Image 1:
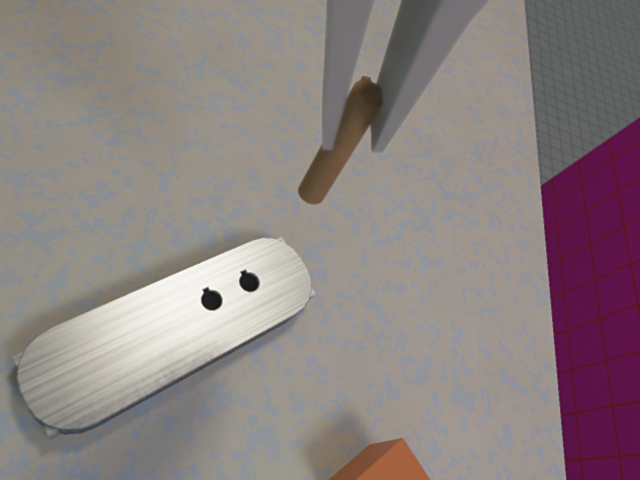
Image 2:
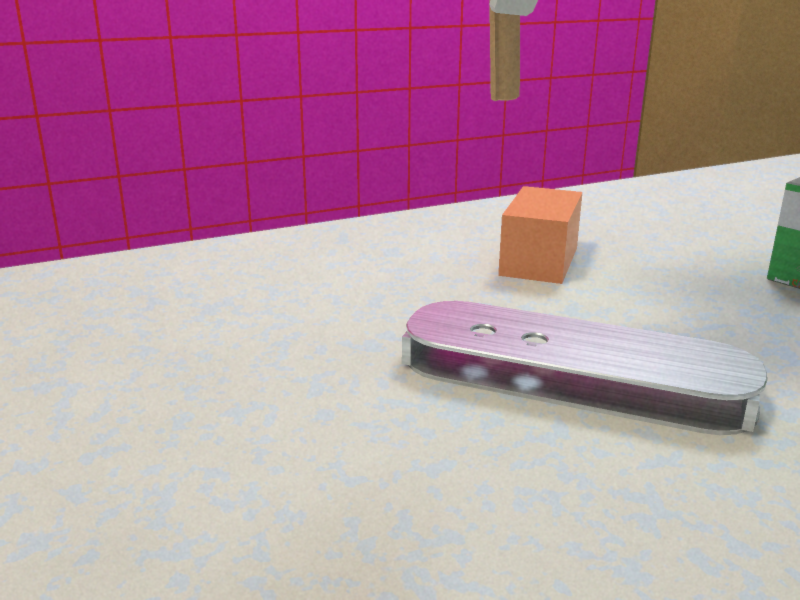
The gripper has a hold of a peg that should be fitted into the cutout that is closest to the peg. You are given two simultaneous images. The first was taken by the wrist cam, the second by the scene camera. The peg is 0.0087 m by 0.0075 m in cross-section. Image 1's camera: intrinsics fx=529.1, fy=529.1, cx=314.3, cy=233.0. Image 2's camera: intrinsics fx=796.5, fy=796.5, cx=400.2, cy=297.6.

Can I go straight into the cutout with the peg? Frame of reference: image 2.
Not yet. Swing the peg's top 4° right and 5° to the far side, pivoting on its bottom. Turn it 32° counterclockwise, as seen from its top. Move the peg 3.0 mm left and 0.6 mm to the far side. Then guide it straight in.

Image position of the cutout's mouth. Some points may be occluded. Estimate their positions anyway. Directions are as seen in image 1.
(249, 282)

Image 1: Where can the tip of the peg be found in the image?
(310, 194)

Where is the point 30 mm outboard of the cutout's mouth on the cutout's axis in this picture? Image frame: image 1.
(272, 251)

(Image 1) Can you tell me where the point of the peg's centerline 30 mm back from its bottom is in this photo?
(354, 118)

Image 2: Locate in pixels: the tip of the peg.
(506, 97)

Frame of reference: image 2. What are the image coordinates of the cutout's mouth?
(483, 329)

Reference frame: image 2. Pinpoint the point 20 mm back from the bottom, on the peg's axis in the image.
(505, 23)

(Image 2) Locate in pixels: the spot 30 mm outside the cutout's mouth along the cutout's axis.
(488, 241)

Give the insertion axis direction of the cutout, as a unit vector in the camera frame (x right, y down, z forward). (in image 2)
[-0.01, 0.92, 0.40]

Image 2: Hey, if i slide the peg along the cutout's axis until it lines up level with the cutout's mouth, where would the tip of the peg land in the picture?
(492, 330)

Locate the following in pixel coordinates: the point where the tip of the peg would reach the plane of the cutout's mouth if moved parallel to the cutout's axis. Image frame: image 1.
(243, 285)
